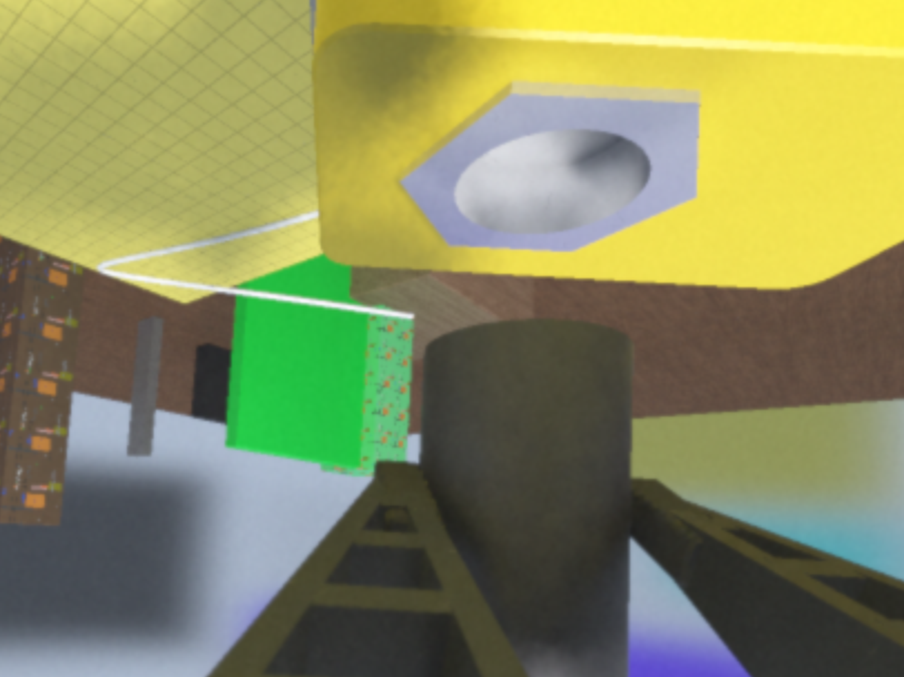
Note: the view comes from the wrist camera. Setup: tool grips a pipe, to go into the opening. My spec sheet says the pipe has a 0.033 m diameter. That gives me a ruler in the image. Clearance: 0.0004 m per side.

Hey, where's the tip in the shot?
[523, 353]
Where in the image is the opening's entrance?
[547, 189]
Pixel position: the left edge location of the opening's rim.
[455, 200]
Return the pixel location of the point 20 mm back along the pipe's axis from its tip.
[519, 471]
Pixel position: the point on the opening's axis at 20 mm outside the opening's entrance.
[544, 294]
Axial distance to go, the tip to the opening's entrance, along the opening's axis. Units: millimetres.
34 mm
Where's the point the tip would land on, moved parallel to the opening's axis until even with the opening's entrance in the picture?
[529, 163]
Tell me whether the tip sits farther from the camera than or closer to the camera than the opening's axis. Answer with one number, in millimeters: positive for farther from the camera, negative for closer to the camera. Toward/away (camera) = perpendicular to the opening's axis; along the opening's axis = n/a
-9
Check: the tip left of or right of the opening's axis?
Left
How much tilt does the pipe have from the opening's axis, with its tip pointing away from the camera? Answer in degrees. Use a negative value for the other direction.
0
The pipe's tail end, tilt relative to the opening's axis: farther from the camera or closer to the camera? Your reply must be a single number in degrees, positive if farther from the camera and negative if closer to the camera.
0
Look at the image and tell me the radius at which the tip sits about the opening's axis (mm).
9
